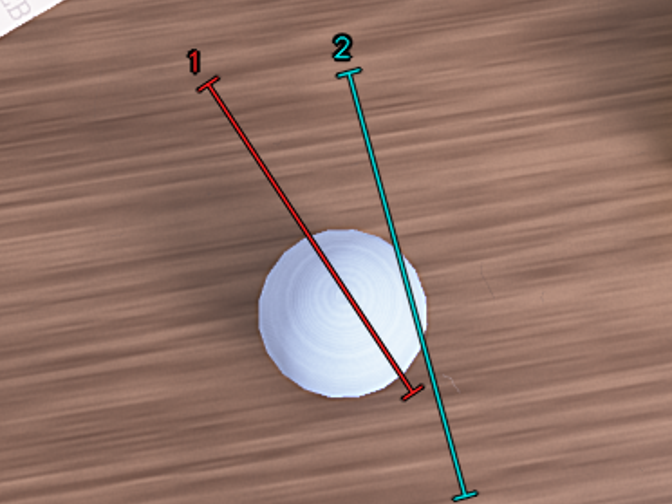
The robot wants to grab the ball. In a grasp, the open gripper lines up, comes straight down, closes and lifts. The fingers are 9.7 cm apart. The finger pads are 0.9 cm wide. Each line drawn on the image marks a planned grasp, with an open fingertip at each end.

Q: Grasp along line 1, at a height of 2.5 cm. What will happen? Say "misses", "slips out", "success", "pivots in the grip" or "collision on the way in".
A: success
